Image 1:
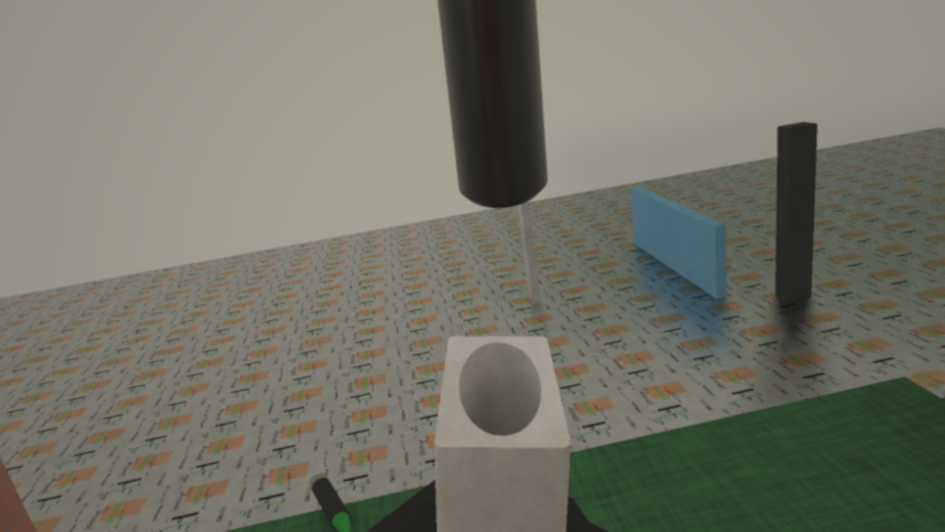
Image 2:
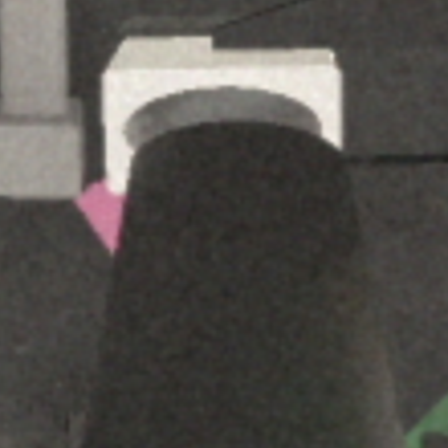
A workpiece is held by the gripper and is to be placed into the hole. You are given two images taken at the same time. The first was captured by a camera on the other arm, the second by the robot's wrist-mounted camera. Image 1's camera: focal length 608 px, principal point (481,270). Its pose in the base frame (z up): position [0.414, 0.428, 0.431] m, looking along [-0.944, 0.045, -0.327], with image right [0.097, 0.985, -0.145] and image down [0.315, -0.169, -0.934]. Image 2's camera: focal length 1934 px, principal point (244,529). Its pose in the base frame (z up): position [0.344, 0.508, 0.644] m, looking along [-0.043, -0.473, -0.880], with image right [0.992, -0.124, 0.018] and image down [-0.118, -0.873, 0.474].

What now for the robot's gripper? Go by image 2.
Tilt the workpiece's tail end 6° up in the image, pivoting on its tip. Move the workpiece 2.2 mm left. Then slide it straight in.
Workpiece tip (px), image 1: (503,185)
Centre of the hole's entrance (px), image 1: (499,382)
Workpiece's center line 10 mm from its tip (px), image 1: (496,103)
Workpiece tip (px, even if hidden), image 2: (238,164)
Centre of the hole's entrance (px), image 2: (222,130)
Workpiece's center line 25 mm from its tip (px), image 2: (239,224)
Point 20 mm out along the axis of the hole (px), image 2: (220,154)
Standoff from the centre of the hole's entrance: 29.1 mm
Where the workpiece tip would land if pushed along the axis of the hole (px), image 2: (238,129)
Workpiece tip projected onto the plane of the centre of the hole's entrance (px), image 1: (501,390)
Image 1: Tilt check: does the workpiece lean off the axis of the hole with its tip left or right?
Right
